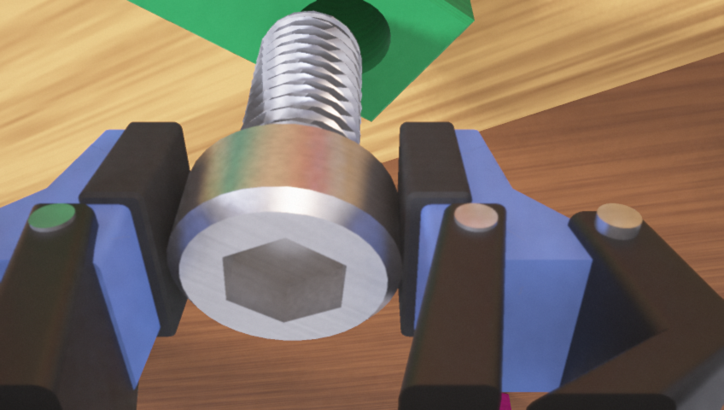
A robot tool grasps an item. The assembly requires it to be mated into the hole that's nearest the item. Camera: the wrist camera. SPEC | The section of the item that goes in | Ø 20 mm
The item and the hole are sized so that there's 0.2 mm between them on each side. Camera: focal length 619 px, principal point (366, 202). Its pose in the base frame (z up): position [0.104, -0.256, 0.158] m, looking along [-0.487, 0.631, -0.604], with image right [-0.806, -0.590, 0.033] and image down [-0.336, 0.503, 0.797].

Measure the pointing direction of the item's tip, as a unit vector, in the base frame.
[-0.11, 0.09, -0.99]

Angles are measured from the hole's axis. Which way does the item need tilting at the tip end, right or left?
Left

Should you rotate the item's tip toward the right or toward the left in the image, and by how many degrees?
Toward the left, 2.3°

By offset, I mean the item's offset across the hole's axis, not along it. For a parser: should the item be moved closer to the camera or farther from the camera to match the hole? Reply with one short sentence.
It should be moved farther from the camera.

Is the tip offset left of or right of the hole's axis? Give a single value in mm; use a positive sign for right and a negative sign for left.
-5.8

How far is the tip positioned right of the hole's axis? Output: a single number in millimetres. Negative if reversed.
-5.8

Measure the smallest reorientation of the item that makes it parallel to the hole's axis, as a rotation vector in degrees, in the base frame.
[-5, -6, 0]

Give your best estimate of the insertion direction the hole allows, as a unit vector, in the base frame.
[0.00, 0.00, -1.00]

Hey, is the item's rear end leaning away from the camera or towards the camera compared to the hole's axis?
towards

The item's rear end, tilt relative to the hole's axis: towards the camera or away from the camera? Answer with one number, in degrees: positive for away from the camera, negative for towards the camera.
-8.0
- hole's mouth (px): (340, 39)
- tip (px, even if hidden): (311, 55)
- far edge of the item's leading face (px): (311, 94)
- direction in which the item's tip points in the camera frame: [0.00, -0.70, 0.71]
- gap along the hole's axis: 6.3 mm
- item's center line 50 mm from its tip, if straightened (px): (304, 279)
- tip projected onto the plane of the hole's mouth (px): (312, 35)
